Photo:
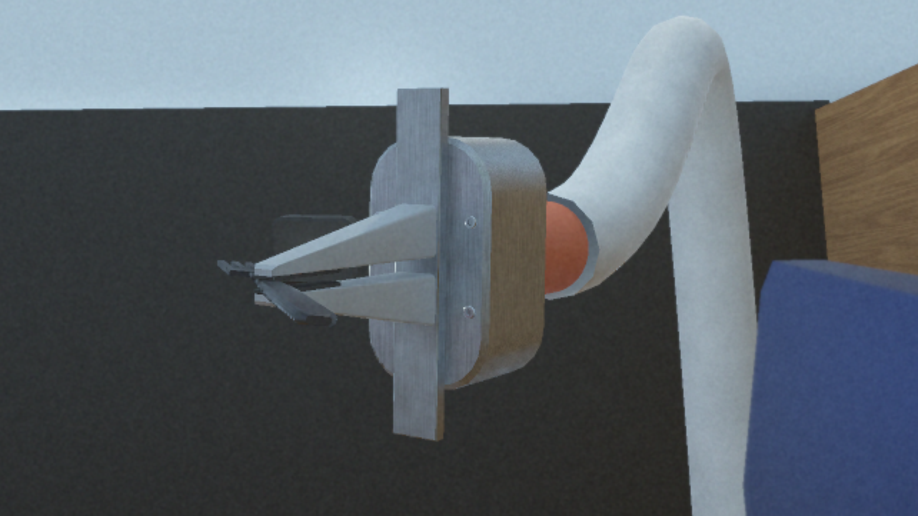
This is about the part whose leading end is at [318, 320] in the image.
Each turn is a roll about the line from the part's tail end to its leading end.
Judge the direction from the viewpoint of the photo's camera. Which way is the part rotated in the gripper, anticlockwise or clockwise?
Clockwise
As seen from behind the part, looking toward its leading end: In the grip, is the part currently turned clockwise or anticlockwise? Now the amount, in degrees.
Anticlockwise, 5 deg
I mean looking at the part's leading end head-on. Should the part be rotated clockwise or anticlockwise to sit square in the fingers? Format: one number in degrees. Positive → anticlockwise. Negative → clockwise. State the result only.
5
